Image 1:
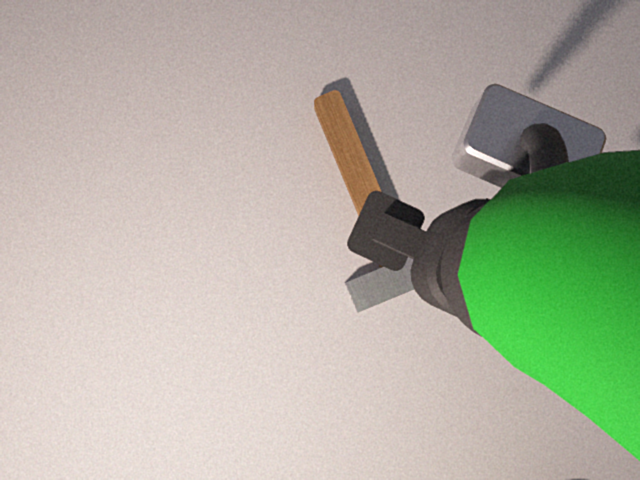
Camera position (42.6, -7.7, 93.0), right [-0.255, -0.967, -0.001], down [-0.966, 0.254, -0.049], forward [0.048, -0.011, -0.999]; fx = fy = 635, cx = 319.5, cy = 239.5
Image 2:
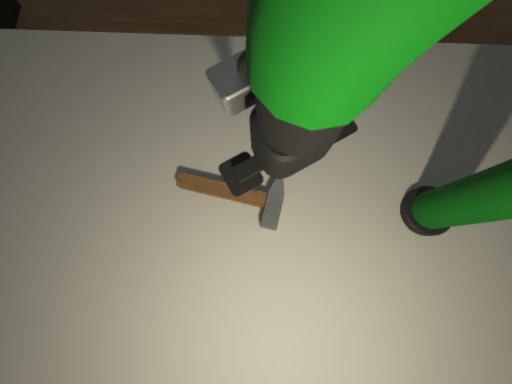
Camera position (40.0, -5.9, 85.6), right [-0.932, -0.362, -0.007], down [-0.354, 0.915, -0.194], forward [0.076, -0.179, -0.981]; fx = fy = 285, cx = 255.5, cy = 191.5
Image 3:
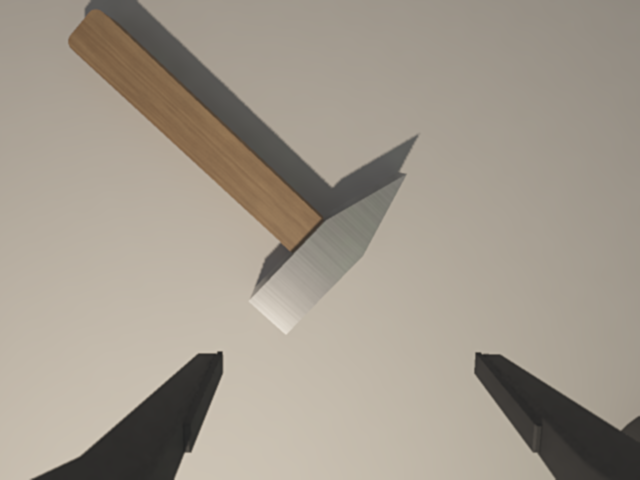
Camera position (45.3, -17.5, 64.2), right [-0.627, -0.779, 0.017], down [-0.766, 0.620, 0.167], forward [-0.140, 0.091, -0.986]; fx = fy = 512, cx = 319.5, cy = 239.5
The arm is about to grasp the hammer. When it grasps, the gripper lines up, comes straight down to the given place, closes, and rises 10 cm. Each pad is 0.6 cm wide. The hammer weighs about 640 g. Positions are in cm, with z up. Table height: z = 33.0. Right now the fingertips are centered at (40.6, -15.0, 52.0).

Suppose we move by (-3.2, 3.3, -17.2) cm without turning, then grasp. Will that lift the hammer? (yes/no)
no

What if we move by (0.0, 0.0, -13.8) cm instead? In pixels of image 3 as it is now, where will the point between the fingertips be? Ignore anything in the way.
(329, 255)

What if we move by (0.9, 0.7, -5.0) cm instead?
(305, 296)

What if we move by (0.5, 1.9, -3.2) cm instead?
(285, 344)

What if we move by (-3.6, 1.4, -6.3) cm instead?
(366, 388)

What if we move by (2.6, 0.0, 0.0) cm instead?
(284, 285)
